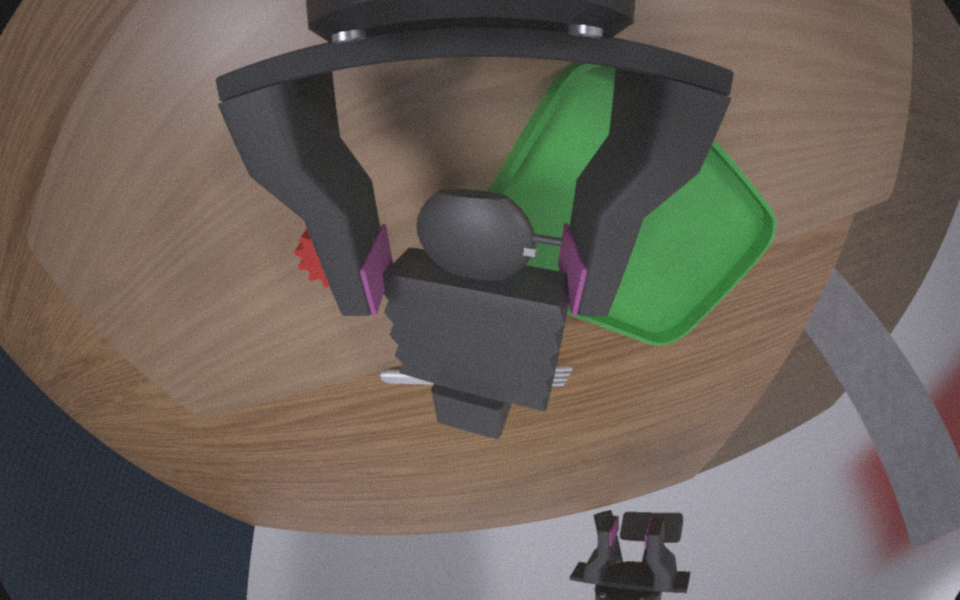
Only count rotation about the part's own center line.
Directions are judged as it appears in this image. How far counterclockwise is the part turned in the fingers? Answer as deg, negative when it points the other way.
-18
